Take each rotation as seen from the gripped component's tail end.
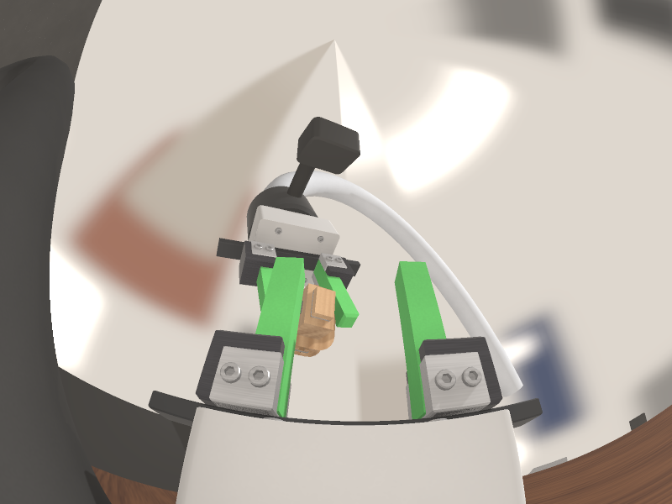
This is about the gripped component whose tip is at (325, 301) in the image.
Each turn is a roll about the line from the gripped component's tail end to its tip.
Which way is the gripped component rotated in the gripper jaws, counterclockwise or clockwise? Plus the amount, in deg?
Counterclockwise, 12 degrees
